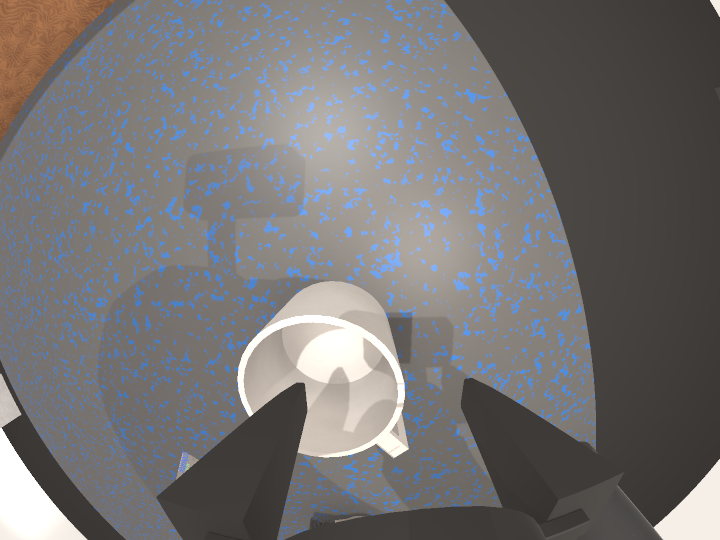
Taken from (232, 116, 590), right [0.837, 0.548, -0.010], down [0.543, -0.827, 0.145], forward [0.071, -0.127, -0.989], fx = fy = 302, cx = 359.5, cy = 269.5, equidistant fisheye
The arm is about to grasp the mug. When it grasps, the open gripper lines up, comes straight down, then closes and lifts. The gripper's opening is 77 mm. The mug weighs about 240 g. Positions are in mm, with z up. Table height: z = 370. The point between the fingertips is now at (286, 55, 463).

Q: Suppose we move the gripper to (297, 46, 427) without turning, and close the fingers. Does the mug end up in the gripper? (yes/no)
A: yes
